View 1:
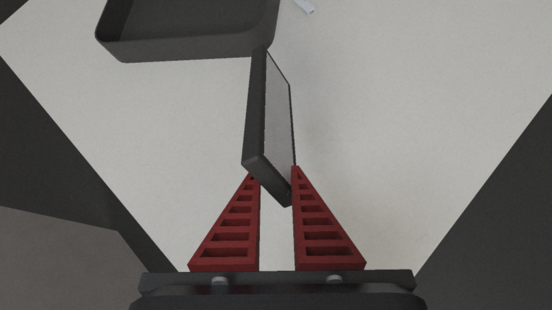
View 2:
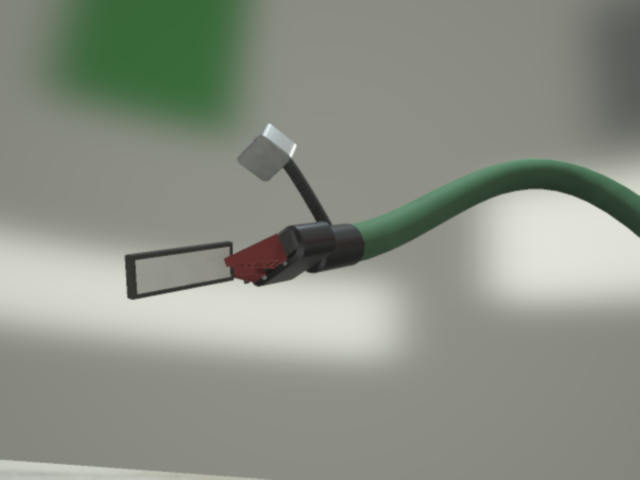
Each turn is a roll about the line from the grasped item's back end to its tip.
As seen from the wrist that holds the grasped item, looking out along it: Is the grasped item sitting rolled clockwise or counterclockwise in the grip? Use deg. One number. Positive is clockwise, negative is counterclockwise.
-30
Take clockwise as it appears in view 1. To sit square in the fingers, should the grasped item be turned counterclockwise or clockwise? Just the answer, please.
clockwise
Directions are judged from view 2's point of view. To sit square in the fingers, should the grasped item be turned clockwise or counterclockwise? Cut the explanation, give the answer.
counterclockwise
